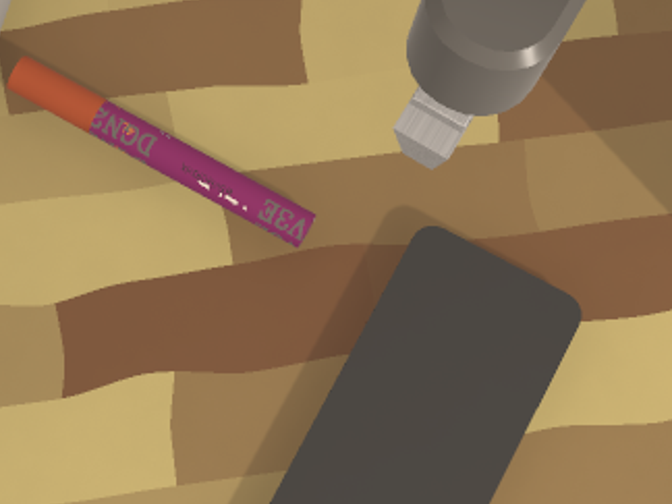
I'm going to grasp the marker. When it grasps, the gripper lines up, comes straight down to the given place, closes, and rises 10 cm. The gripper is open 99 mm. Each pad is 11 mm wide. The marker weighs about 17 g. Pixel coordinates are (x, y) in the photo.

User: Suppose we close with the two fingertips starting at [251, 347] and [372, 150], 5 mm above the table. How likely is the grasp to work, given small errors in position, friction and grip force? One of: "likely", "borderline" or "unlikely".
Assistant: borderline
